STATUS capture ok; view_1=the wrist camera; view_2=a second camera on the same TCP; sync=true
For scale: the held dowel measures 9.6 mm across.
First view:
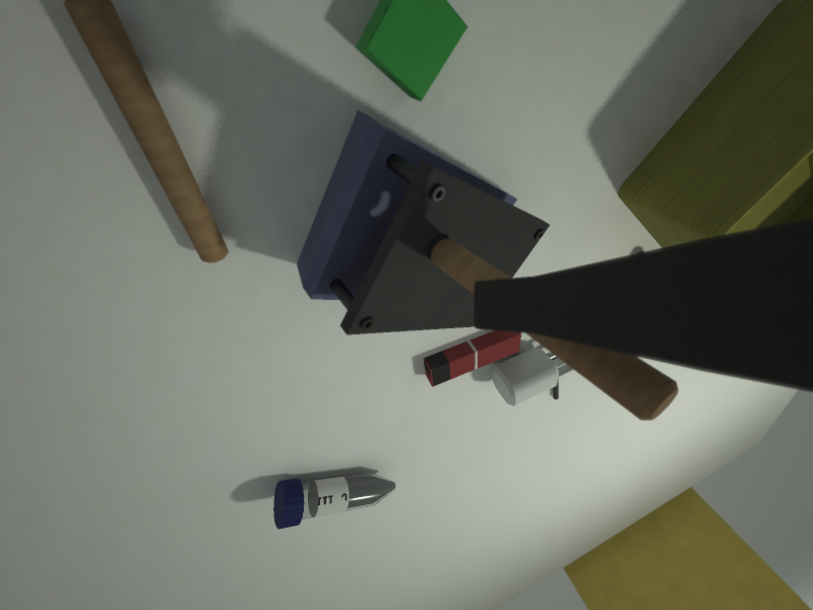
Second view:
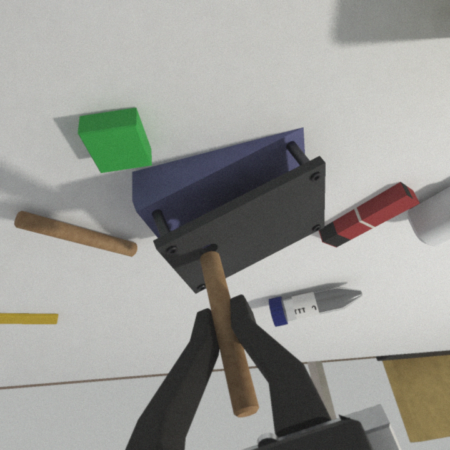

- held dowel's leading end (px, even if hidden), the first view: [441, 251]
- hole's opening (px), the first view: [437, 246]
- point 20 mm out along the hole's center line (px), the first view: [478, 281]
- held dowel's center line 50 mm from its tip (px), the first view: [567, 338]
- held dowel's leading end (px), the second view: [209, 255]
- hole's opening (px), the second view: [208, 250]
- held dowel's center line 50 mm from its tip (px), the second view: [233, 355]
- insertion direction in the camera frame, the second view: [-0.40, -0.74, 0.54]
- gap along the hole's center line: 2.8 mm
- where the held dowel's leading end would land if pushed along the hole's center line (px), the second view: [207, 251]
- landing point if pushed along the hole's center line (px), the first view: [435, 246]
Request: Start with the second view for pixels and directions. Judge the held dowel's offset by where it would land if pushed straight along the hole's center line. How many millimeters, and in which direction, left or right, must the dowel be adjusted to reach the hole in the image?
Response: 0.9 mm, right
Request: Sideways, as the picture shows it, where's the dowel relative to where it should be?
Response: Too far left
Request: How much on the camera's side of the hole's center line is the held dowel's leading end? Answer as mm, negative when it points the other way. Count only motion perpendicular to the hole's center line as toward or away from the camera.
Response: -0.2
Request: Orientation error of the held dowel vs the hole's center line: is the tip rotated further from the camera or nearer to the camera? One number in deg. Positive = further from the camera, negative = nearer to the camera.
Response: 7
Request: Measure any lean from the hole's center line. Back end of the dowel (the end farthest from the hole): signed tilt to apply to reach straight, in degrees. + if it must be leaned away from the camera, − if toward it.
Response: 7°
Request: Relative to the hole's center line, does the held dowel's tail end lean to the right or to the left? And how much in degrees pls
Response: left, 10°
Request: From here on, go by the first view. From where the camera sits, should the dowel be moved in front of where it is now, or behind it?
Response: behind
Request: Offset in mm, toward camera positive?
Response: 0.8 mm
